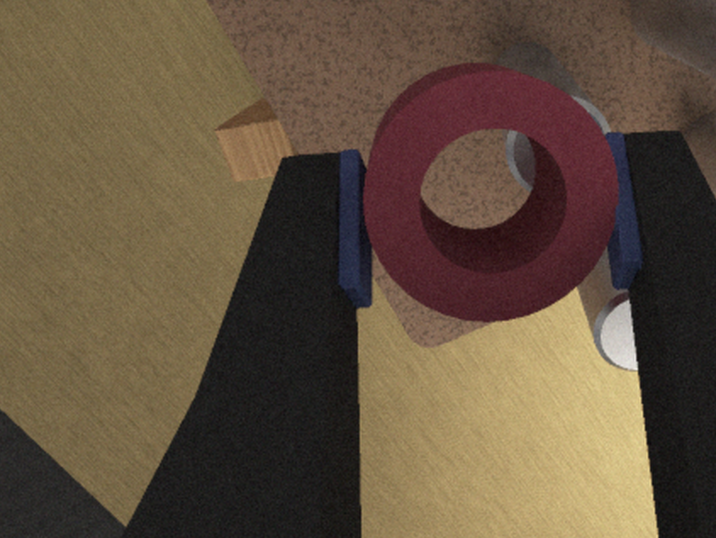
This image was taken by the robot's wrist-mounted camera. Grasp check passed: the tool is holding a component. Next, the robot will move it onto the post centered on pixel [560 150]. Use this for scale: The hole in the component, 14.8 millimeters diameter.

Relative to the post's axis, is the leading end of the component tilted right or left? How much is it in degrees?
Left, 7°
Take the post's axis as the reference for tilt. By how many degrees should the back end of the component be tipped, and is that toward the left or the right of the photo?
7°, toward the left.
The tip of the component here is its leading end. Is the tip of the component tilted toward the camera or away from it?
away
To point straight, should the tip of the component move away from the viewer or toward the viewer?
toward
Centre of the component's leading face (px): (476, 170)
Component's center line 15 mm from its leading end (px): (492, 199)
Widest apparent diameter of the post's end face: 95 px
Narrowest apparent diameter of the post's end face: 90 px
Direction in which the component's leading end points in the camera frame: [-0.15, -0.29, 0.95]
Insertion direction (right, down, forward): [-0.05, -0.38, 0.92]
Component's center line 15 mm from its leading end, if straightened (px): (477, 212)
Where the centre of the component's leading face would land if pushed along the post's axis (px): (475, 160)
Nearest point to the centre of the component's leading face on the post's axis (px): (564, 160)
